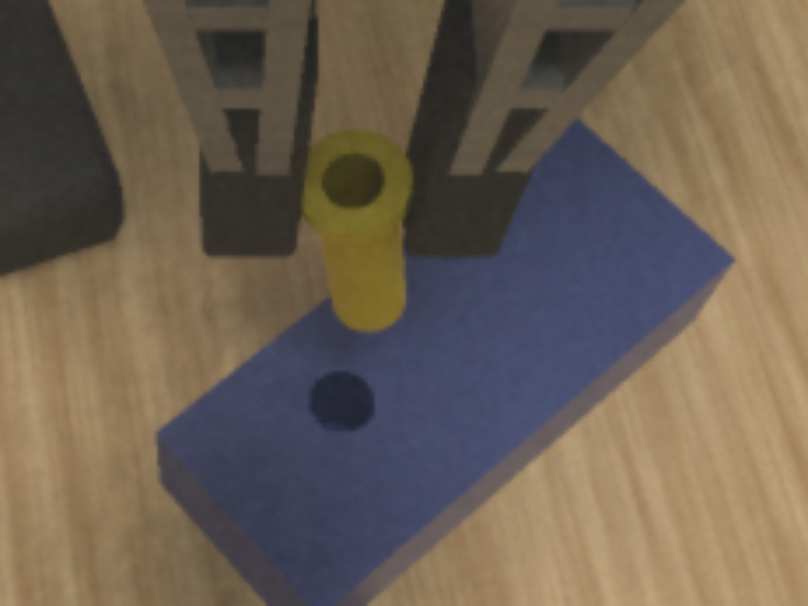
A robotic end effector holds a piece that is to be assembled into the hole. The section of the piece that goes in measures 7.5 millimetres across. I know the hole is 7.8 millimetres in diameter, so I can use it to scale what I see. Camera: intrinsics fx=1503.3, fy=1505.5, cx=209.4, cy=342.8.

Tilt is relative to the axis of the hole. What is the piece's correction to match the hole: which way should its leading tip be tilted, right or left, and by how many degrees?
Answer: Left, 7.7 degrees

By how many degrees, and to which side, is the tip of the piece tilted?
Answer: 7.7° to the right

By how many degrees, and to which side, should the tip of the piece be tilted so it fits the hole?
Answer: 7.7° to the left

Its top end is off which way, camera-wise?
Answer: Toward the camera.
